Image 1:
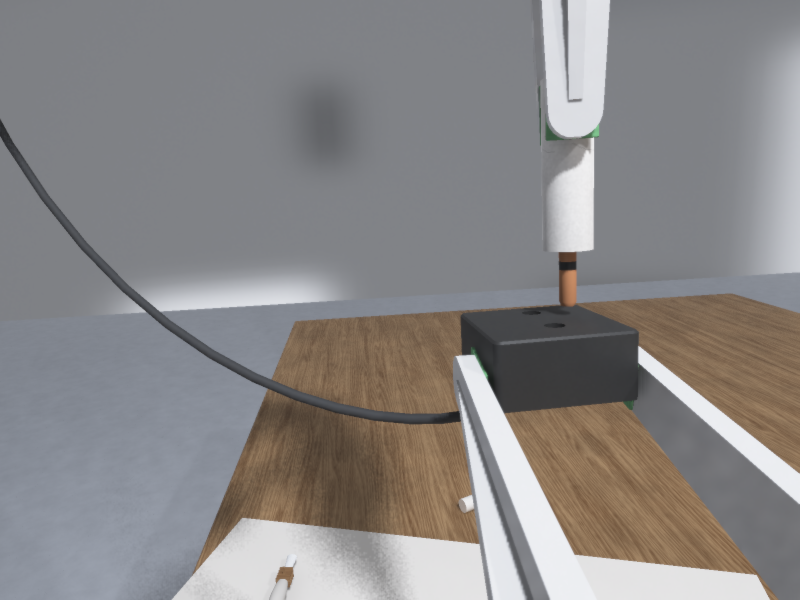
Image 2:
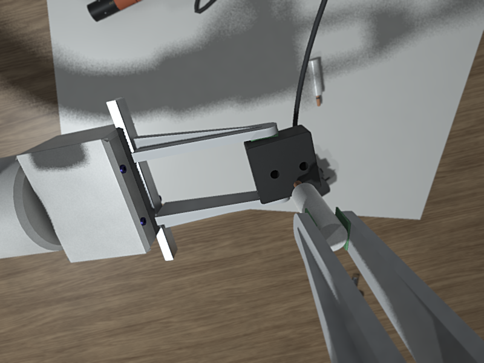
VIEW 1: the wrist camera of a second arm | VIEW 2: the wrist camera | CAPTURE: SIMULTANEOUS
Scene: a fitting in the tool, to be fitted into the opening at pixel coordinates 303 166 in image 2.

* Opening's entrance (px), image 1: [531, 312]
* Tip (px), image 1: [567, 305]
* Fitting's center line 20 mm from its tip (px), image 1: [567, 227]
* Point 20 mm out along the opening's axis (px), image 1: [530, 237]
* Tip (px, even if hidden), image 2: [297, 183]
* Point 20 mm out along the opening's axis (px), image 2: [314, 179]
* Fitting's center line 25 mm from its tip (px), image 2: [310, 203]
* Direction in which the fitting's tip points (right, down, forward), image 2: [-0.09, -0.37, 0.93]
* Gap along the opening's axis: 2.5 mm
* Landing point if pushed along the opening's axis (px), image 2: [296, 181]
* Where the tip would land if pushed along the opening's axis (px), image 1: [567, 314]

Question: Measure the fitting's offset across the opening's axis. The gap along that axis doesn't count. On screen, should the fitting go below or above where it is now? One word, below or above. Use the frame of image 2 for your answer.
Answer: above

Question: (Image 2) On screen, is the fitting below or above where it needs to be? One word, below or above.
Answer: below
